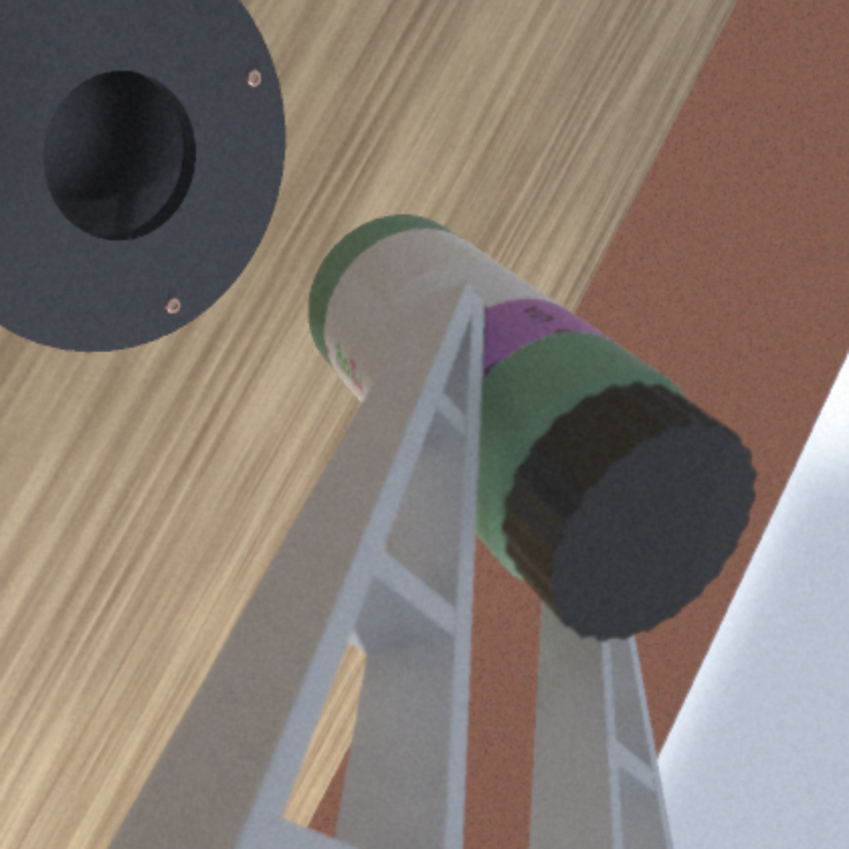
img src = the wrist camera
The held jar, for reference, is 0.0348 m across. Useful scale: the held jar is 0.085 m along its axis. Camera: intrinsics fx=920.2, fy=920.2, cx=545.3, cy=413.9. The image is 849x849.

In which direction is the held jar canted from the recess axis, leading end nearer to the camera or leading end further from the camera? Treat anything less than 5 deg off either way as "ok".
Further
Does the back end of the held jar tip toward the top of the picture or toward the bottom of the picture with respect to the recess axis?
Down
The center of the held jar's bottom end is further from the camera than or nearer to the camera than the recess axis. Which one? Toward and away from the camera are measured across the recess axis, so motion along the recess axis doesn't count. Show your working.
Leading end at (391, 298), recess at (125, 158)
Gap along the axis ≈ 81.5 mm
Pushed straight in, it lands at (127, 190)
Its miss has a component of 12.1 px further from the camera
Scale that way ≈ 3.88 px/mm
Offset = 12.1 / 3.88 = 3.1 mm
So: Further
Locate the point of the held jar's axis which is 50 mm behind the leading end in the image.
(520, 413)
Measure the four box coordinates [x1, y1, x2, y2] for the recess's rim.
[43, 70, 196, 240]
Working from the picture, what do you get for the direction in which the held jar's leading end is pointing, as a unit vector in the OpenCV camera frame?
[-0.53, -0.45, 0.72]
